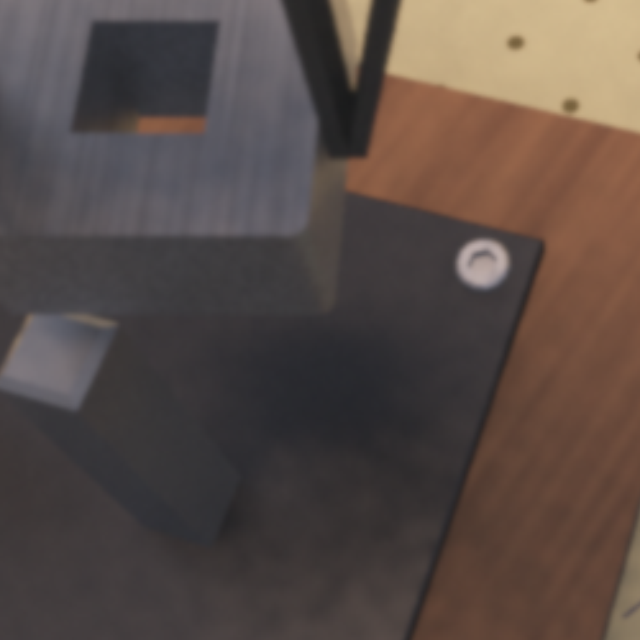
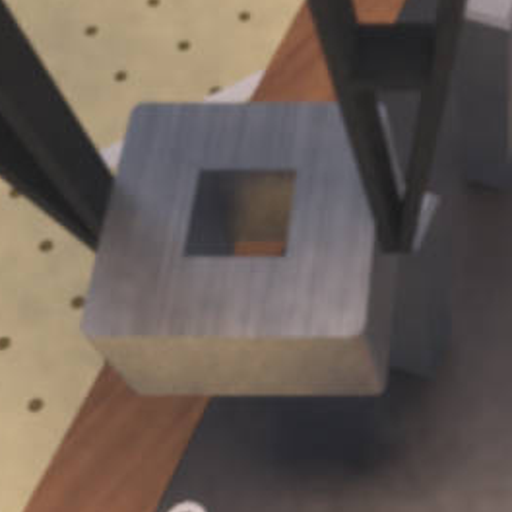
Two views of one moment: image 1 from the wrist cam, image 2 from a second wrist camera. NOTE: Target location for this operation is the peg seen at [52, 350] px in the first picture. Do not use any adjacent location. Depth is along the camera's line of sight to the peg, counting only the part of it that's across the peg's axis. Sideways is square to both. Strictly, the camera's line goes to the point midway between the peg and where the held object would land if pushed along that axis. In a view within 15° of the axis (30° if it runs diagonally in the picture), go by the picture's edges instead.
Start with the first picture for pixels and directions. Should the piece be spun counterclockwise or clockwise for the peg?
Clockwise
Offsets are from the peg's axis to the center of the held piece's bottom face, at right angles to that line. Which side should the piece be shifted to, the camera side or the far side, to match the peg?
The camera side, 2.6 mm.
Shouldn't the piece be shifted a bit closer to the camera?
Yes
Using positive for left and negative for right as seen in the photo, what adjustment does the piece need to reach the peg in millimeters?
+17.0 mm
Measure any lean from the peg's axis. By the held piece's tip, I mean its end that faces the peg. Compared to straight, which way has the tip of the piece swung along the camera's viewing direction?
Away from the camera
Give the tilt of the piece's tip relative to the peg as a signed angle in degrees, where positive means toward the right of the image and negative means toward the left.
-2°
